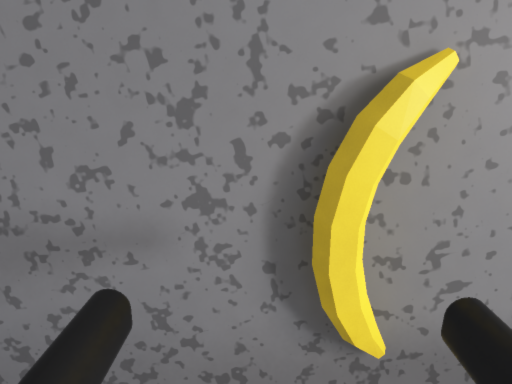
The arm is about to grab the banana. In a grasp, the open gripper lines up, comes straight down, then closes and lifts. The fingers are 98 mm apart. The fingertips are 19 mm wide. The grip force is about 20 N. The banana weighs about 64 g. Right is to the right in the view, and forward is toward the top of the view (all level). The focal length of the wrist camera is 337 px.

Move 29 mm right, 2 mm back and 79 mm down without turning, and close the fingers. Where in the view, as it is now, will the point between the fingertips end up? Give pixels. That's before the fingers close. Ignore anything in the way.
[329, 230]

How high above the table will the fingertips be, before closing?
7 mm

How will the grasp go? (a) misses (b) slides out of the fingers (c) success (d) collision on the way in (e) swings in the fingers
c

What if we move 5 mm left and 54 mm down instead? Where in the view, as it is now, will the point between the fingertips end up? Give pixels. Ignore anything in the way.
[268, 245]

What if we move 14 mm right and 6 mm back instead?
[331, 333]

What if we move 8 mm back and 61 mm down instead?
[276, 255]

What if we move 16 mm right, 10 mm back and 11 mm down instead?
[330, 323]
